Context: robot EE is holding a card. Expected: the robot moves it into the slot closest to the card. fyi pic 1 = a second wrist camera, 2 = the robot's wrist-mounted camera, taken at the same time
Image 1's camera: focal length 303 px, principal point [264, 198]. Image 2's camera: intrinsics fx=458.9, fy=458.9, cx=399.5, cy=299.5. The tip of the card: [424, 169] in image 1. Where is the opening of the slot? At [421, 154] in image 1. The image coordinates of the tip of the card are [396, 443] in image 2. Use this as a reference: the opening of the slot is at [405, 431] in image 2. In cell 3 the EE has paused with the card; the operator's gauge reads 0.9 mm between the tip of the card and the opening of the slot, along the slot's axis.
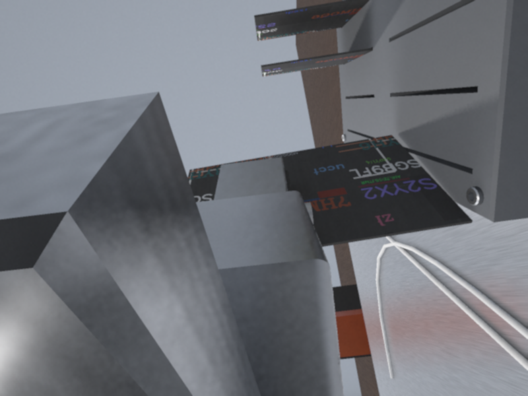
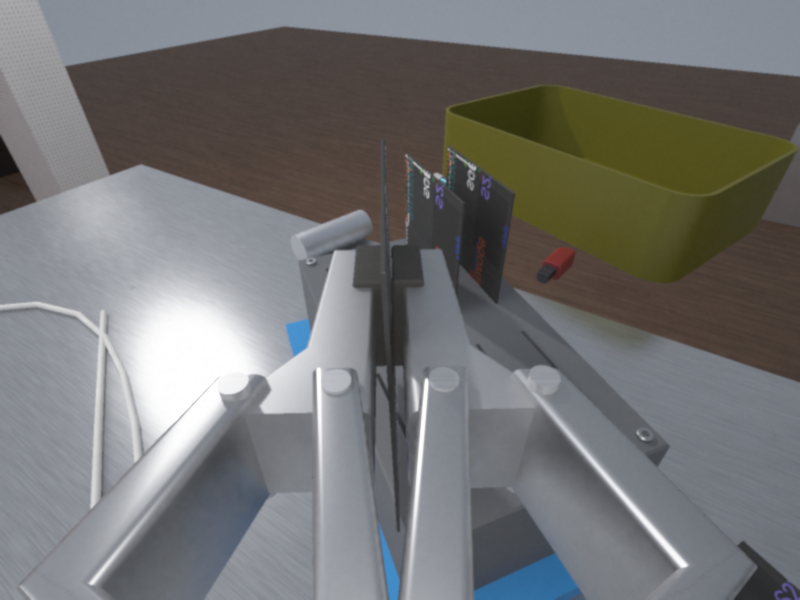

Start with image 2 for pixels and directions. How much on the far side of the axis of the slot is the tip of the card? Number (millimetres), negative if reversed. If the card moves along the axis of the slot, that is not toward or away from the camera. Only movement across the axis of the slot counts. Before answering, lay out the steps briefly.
Image 2: tip at [396, 443], slot at [405, 431]
Image 1: tip at [424, 169], slot at [421, 154]
Let g be the gap along the axis, d the offset away from image 2's camera, and s the offset to the right in image 2
s ≈ -2.9 mm
In image 2 it looks -3.6 mm out along the axis: 0.59 g + 0.81 d + 0.01 s = -3.6
In image 1 it looks -0.3 mm out along the axis: 0.9 g + 0.35 d - 0.24 s = -0.3
Solving: g = 0.8 mm, d = -5.0 mm
Answer: -5.0

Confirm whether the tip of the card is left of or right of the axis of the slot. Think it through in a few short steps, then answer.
Tip at [396, 443], slot at [405, 431]
Gap along the axis ≈ 0.9 mm
Pushed straight in, it lands at [396, 445]
Its miss has a component of 9.3 px left
Scale that way ≈ 3.14 px/mm
Offset = 9.3 / 3.14 = 3.0 mm
Answer: Left

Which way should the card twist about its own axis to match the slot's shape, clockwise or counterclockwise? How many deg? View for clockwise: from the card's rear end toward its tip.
Counterclockwise, 20°

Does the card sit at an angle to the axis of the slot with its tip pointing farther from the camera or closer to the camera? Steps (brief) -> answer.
Tip at [396, 443]
50 mm back along its center line: [390, 326]
If it were straight, that would be at [393, 322]
The difference has a component of 3.7 px closer to the camera
At about 2.69 px/mm, that's 3.7 / 2.69 = 1.4 mm
Its rear end leans asin(1.4 / 50) = 2° that way, so its tip points farther from the camera
Answer: Farther

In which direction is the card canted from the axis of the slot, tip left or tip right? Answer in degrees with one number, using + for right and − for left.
1

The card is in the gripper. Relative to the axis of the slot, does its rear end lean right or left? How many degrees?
Left, 1°

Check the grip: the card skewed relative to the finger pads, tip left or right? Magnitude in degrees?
Right, 2°
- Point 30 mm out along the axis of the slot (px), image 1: [336, 166]
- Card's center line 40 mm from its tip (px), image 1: [308, 189]
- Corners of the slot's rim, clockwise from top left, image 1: [391, 142], [470, 168], [470, 173], [391, 146]
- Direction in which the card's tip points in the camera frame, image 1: [0.99, -0.16, -0.04]
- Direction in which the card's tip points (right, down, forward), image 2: [0.02, 0.77, 0.64]
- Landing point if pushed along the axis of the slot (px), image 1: [426, 169]
